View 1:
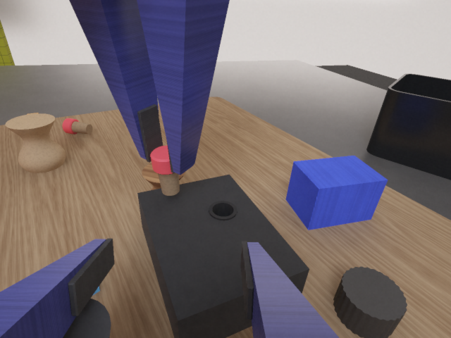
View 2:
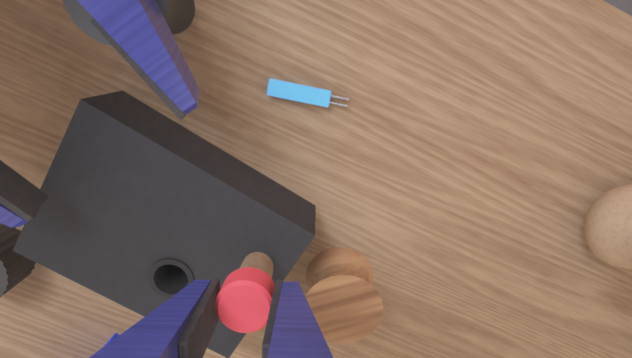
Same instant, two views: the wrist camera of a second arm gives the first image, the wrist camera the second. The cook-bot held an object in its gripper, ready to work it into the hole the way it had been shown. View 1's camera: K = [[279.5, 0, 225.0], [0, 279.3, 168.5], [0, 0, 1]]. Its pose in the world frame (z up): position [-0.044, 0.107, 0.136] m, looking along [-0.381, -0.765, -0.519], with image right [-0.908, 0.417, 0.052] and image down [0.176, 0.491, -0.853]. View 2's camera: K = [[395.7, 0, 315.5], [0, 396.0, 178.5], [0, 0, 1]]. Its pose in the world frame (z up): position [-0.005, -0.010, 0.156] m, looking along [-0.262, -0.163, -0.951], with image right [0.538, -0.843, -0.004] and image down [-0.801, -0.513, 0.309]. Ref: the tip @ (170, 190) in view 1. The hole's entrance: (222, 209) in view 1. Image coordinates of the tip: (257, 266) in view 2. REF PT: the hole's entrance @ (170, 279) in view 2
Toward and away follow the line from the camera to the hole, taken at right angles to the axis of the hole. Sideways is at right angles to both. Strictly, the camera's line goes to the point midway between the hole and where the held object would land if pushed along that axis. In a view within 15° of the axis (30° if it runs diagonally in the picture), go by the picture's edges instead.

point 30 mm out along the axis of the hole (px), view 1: (225, 165)
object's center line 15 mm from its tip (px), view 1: (168, 170)
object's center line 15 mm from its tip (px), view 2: (250, 287)
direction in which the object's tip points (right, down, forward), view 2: [0.00, -0.22, 0.97]
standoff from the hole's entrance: 4.6 mm
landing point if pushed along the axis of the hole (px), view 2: (259, 259)
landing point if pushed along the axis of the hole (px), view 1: (171, 196)
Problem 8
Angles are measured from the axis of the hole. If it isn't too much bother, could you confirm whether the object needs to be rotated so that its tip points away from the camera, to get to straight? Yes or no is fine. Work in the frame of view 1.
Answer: No
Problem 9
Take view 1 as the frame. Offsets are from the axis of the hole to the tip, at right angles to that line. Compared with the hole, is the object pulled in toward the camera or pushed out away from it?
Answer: Pushed out
